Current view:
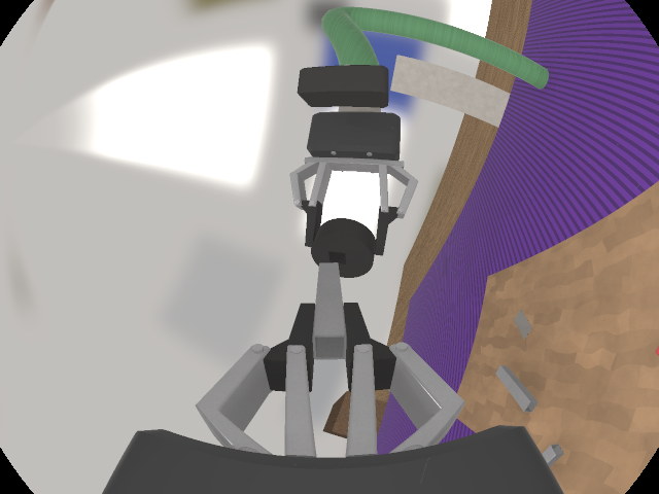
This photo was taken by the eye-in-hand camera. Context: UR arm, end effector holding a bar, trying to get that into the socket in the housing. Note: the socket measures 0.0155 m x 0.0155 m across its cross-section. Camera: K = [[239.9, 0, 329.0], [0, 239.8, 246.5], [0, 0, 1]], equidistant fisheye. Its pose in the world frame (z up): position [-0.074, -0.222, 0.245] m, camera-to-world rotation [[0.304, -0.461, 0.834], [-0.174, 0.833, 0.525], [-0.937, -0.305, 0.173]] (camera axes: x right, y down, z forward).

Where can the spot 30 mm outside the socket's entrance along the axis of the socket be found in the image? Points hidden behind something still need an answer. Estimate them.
x=329, y=284
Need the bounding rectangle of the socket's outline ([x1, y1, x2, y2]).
[328, 251, 346, 264]
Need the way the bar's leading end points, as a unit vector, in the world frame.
[0.93, 0.27, 0.26]
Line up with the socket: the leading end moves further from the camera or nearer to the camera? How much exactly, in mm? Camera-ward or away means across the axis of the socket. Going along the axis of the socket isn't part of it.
14.8 mm further
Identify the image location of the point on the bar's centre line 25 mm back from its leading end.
x=328, y=285
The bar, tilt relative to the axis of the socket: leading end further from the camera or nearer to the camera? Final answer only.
Further
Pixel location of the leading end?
x=328, y=271
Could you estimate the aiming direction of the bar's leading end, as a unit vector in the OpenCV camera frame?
[-0.01, -0.28, 0.96]
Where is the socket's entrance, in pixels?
x=337, y=258
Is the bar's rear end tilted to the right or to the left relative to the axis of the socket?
Right
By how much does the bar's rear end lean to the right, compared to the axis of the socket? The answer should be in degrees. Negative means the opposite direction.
7
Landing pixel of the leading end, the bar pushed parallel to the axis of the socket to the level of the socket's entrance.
x=336, y=246
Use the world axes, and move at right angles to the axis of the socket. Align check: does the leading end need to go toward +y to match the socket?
Yes
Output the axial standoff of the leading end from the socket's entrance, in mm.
28.4
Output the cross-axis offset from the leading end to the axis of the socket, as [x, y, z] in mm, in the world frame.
[4.4, 14.4, -2.2]
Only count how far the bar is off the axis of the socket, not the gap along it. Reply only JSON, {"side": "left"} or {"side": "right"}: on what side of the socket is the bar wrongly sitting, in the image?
{"side": "left"}
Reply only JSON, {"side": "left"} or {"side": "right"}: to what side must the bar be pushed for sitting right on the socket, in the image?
{"side": "right"}
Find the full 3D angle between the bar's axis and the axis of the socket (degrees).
33
